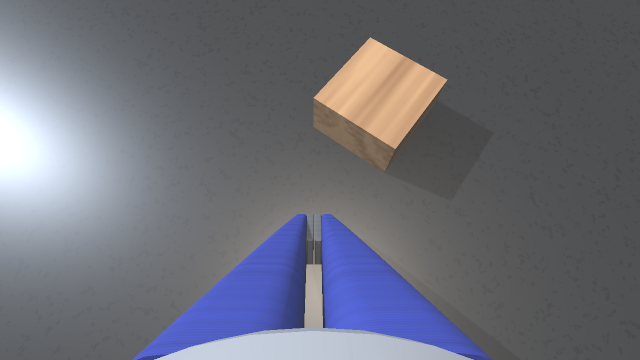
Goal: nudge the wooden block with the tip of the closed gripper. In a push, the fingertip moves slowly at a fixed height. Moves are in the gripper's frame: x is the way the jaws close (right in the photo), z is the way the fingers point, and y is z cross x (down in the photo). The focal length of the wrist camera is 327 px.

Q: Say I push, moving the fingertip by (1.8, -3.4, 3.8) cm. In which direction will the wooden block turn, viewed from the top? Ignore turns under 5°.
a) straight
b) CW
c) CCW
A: b

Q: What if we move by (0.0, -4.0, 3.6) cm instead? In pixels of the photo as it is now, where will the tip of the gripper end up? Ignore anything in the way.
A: (314, 84)

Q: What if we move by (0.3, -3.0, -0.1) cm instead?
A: (326, 139)

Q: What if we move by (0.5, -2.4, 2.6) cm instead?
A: (328, 132)

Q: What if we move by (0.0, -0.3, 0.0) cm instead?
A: (314, 218)
